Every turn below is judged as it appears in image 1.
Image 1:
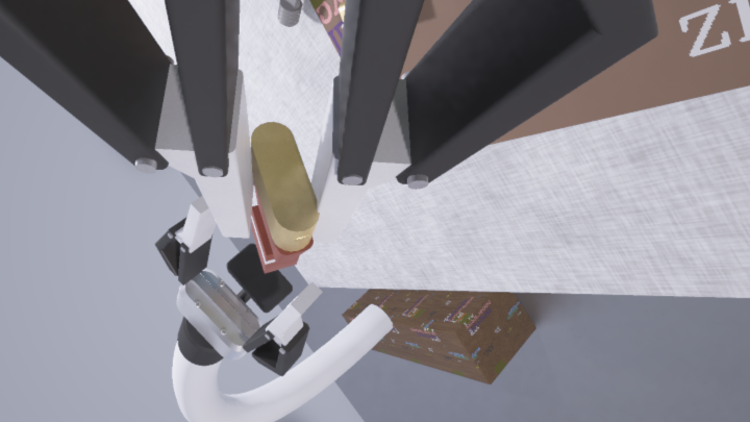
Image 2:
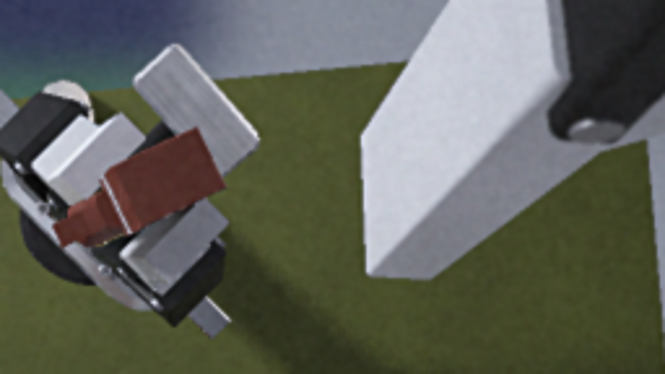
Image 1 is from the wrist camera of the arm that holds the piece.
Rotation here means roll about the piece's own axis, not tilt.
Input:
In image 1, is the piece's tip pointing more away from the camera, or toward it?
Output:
Away

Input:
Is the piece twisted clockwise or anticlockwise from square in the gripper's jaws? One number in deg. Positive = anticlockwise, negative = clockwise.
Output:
20
